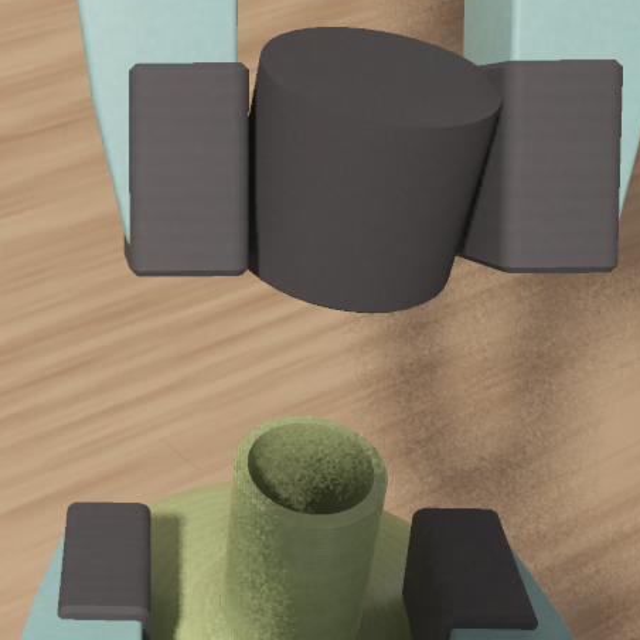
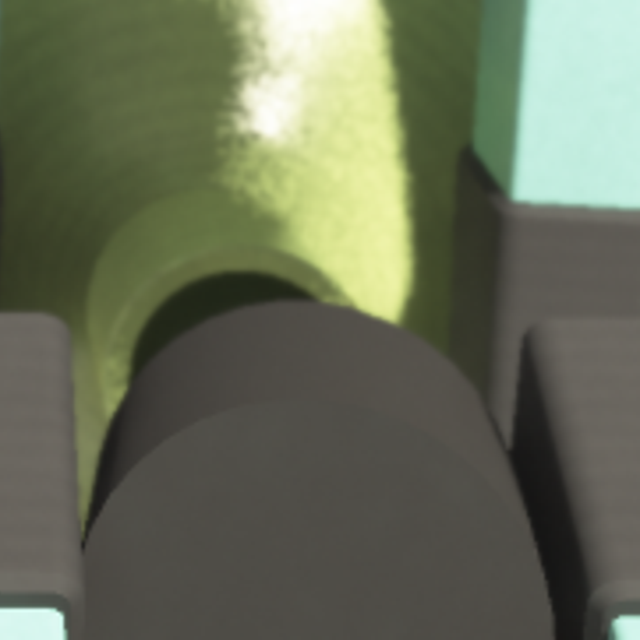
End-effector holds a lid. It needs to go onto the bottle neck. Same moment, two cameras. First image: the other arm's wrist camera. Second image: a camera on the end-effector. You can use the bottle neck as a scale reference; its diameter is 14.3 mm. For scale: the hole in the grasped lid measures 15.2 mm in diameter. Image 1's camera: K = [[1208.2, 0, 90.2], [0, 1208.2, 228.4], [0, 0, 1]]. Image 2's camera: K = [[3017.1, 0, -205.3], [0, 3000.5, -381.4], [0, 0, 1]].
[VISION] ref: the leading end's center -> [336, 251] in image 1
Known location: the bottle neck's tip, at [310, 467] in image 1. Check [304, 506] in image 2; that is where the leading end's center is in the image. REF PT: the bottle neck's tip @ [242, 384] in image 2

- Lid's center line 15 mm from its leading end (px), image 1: [377, 82]
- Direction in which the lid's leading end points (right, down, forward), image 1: [-0.10, 0.85, 0.52]
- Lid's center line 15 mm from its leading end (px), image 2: [309, 627]
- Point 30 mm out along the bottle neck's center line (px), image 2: [310, 537]
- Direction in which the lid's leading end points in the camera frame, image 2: [0.15, -0.01, 0.99]
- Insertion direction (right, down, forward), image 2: [0.06, 0.04, 1.00]
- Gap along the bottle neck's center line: 24.7 mm
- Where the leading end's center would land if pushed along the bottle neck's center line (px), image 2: [249, 386]
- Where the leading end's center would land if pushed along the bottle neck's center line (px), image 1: [306, 466]

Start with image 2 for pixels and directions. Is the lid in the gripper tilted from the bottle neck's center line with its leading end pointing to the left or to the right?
Right

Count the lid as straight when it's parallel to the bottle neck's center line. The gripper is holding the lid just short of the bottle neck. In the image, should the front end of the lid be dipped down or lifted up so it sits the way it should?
down

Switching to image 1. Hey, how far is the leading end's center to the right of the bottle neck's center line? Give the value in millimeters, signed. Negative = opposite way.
-0.3
